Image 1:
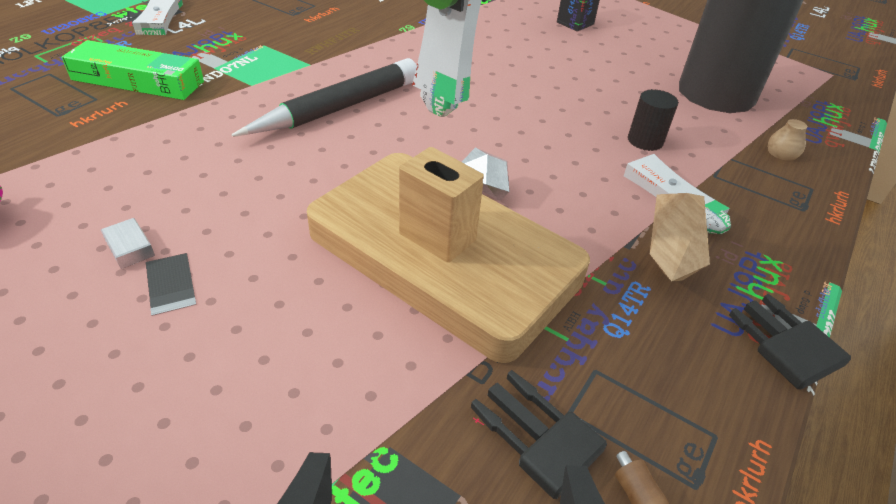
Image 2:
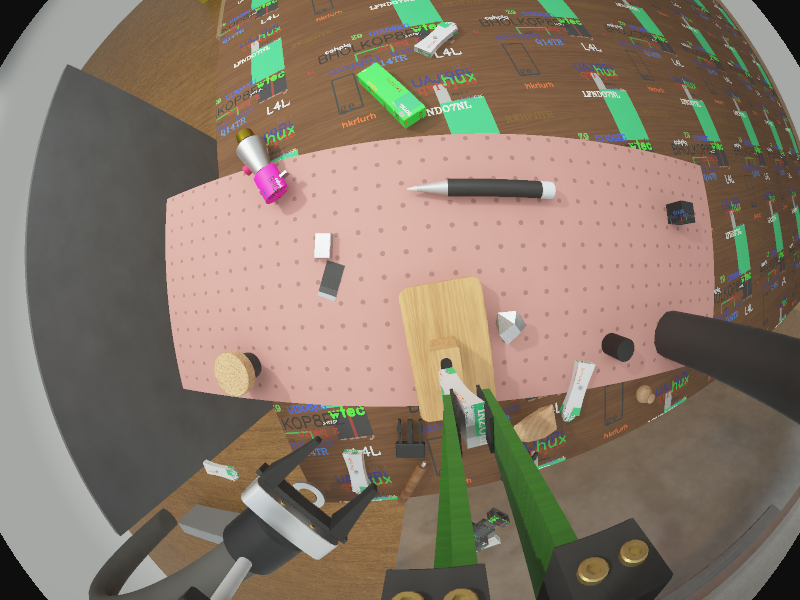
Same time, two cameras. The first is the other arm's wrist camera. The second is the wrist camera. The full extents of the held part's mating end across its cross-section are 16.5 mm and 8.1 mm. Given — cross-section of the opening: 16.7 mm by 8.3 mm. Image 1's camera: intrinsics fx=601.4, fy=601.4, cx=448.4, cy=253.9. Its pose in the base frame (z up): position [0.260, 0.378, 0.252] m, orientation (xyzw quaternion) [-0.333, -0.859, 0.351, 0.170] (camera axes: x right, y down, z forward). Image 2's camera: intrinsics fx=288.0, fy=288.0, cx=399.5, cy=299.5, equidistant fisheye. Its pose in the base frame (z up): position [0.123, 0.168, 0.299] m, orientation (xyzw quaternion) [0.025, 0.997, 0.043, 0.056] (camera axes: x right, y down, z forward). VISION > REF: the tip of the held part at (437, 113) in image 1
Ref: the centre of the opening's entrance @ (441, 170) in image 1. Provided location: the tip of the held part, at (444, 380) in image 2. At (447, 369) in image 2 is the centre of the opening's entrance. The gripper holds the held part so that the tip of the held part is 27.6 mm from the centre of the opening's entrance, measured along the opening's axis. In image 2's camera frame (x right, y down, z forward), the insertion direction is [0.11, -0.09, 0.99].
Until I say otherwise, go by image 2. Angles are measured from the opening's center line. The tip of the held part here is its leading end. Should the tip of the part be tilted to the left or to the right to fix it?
The tip should be tilted to the right.
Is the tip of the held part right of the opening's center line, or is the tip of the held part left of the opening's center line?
left
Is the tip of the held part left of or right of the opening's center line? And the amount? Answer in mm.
left, 2.4 mm
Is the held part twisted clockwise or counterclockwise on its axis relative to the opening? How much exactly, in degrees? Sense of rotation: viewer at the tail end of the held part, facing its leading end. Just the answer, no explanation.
clockwise, 2°
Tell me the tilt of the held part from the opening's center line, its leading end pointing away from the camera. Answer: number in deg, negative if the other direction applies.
1
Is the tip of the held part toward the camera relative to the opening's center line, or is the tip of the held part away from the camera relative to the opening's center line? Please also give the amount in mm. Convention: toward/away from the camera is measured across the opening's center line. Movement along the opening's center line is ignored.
toward, 2.0 mm
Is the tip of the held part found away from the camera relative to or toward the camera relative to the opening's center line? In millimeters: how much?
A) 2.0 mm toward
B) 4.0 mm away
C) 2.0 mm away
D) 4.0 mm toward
A
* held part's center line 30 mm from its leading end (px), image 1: (449, 33)
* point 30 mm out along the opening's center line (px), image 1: (445, 107)
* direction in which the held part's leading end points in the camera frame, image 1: [-0.15, 0.81, 0.57]
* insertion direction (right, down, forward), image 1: [-0.06, 0.72, 0.70]
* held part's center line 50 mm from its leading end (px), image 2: (467, 413)
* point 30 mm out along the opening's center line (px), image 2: (449, 384)
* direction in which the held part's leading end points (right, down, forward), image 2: [-0.06, -0.04, 1.00]
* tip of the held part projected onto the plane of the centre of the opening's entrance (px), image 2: (443, 366)
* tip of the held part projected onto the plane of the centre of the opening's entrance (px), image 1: (434, 171)
